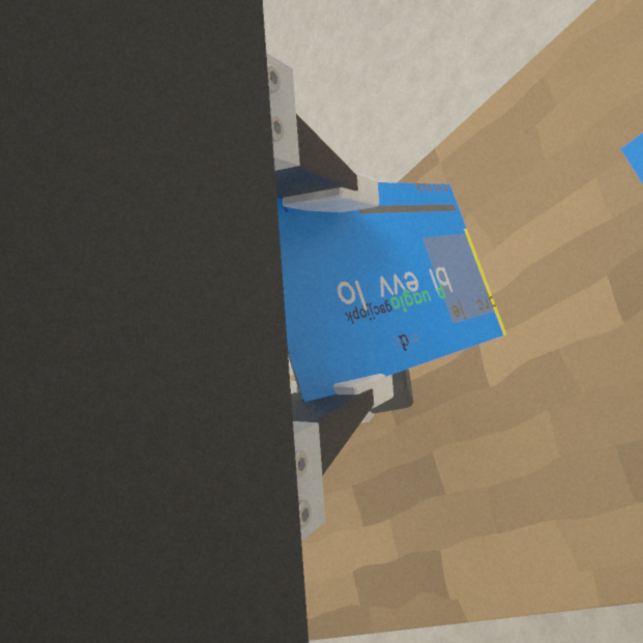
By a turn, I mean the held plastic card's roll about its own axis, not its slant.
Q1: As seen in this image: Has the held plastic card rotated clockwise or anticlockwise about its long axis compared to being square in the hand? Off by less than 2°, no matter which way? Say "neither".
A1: Anticlockwise

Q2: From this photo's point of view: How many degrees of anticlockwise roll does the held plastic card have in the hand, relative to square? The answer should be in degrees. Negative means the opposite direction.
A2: 16

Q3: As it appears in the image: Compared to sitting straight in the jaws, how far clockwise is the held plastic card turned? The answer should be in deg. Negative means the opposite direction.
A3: -16

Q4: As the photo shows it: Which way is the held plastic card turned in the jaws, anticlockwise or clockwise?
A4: Anticlockwise
